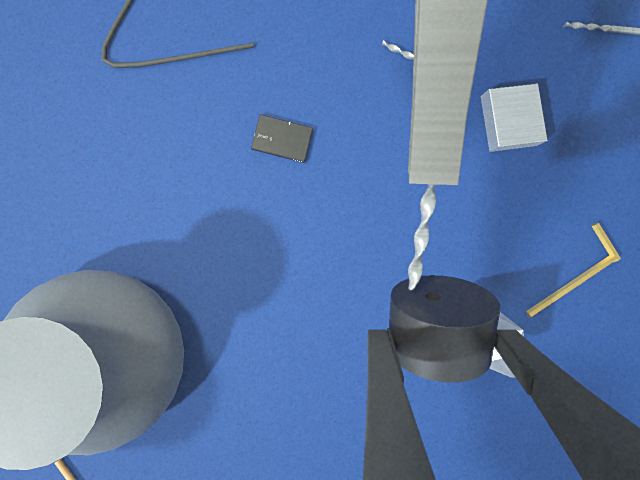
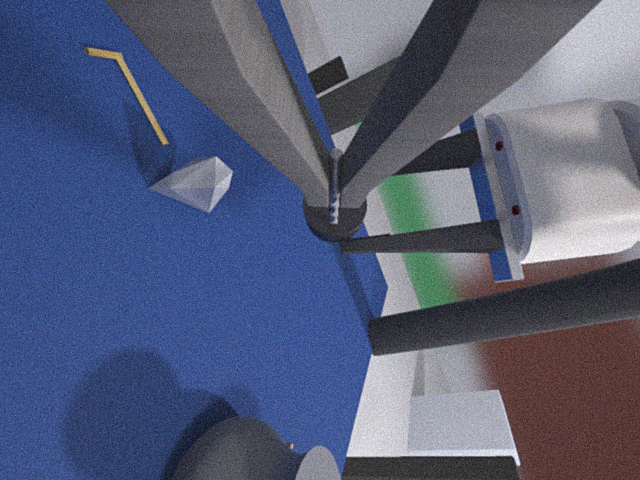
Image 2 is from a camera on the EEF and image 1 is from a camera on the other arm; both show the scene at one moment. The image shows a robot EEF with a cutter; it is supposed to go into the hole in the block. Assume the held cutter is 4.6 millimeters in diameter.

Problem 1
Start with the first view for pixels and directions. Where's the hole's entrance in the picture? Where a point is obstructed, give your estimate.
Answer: [432, 296]

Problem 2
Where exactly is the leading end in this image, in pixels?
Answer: [411, 286]

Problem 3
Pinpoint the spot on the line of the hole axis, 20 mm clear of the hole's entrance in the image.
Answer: [438, 240]

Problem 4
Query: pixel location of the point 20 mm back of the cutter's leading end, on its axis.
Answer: [422, 230]

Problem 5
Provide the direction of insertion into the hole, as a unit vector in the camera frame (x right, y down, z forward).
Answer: [0.01, 0.93, 0.37]

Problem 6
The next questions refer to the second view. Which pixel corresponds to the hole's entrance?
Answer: [333, 210]

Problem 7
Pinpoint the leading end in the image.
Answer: [333, 222]

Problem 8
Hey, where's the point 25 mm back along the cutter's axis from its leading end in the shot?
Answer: [333, 202]

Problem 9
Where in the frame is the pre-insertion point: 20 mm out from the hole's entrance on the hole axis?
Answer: [333, 198]

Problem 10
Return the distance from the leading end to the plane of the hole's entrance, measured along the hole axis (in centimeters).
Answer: 0.31

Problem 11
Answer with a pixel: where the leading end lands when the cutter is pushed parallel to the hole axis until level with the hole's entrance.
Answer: [332, 223]

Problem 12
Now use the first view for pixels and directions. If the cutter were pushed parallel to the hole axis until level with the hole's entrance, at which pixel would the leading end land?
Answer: [411, 295]

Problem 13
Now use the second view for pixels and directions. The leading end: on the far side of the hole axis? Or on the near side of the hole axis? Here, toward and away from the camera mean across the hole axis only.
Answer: near side

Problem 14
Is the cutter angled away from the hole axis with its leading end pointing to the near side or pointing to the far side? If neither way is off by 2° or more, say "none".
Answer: near side

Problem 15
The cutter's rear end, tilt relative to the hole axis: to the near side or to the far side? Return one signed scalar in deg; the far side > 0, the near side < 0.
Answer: 6

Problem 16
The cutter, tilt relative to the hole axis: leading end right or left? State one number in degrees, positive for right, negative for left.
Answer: 0
